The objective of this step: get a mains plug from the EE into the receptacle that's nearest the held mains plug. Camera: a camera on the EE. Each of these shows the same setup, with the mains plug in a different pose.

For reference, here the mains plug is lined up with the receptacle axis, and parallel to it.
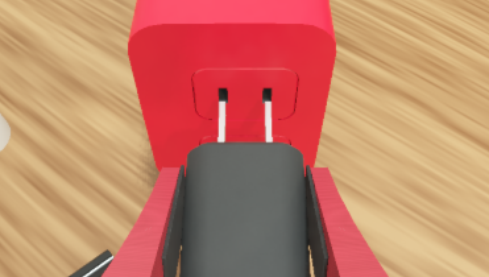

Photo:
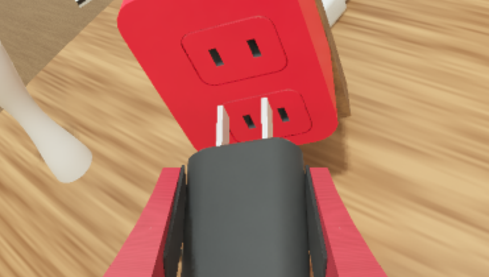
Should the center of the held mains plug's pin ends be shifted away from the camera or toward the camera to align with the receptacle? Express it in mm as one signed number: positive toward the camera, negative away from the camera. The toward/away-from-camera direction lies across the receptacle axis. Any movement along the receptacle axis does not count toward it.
0.2

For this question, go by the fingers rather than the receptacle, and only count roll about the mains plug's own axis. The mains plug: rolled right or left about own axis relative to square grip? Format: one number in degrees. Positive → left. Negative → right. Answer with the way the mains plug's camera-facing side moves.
16.0

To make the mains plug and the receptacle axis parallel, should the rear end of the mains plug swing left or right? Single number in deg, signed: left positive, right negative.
2.3

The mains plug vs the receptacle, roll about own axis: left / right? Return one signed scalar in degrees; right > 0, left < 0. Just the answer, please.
3.3

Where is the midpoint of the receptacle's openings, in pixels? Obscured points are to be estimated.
[235, 52]

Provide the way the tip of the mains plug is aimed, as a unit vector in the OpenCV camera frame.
[0.00, -0.81, 0.59]
